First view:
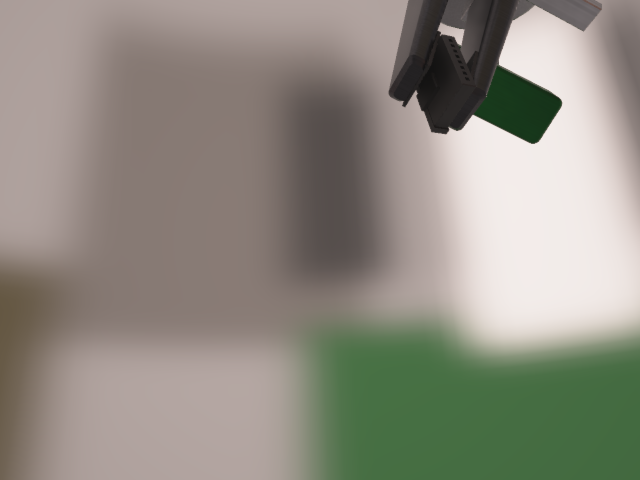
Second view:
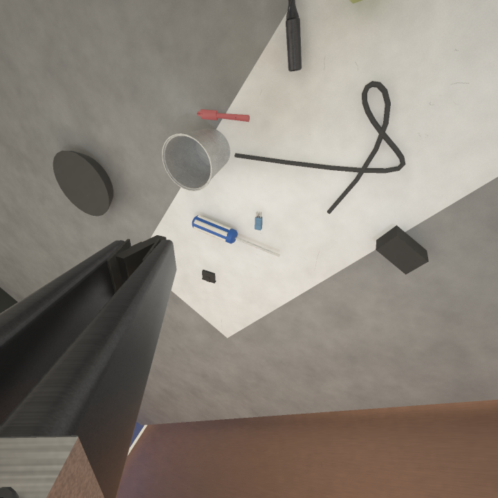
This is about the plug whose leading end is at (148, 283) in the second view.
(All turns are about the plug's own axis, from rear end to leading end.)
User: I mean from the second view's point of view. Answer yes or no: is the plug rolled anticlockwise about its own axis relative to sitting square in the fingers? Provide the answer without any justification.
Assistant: No

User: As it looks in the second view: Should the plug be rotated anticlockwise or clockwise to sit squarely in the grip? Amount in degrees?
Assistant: 27° anticlockwise

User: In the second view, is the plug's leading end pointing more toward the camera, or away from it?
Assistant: Away

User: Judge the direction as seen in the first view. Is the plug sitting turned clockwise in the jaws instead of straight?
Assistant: No

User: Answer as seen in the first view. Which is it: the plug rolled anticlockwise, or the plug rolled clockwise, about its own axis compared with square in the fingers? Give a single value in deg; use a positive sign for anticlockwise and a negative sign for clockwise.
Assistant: 27

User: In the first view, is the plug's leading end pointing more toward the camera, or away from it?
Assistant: Toward
